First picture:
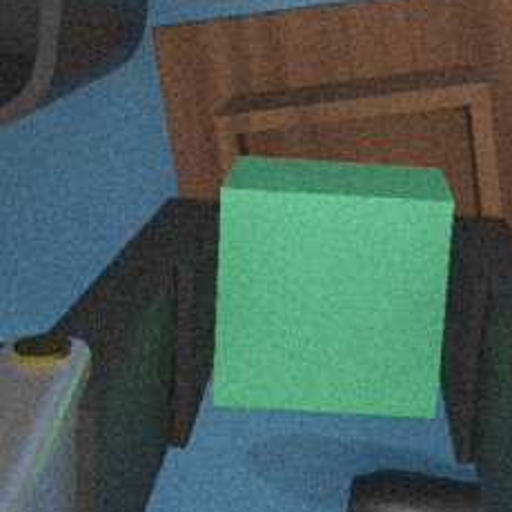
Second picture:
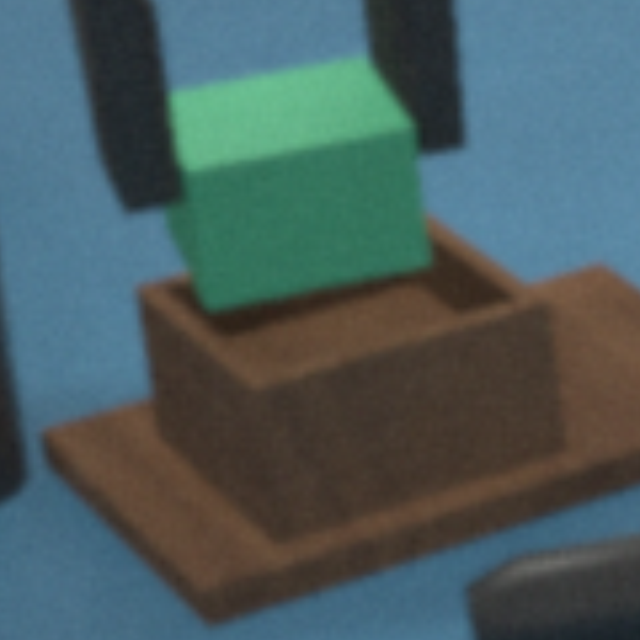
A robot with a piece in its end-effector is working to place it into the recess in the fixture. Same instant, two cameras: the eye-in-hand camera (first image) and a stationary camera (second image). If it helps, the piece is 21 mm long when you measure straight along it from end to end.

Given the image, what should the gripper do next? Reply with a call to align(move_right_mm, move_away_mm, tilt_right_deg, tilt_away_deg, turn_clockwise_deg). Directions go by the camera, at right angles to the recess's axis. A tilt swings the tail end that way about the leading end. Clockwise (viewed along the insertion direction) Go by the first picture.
align(5.3, -1.7, 0, 0, -11)
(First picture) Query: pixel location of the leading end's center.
[333, 258]
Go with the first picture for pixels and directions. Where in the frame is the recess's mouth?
[367, 231]
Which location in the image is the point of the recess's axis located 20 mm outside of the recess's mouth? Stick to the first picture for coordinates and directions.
[369, 271]
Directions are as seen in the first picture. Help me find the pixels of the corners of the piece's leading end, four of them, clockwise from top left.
[238, 155], [440, 167], [425, 357], [230, 345]
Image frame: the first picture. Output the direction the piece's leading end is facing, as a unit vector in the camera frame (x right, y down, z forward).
[0.00, -0.19, 0.98]
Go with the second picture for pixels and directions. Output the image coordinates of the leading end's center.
[297, 248]
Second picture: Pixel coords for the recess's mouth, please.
[339, 293]
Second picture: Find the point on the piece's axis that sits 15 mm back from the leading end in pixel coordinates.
[283, 148]
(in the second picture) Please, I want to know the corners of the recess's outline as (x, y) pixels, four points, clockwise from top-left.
[163, 287], [407, 217], [519, 299], [265, 375]
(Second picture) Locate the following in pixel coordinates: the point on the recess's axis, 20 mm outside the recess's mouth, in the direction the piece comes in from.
[321, 162]
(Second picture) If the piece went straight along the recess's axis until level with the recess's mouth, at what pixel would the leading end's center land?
[305, 306]
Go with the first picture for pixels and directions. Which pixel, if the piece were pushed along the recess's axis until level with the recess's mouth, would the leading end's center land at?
[335, 241]
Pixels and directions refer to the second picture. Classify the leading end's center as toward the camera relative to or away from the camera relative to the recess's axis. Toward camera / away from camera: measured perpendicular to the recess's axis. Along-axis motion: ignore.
Toward
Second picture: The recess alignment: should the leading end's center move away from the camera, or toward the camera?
Away
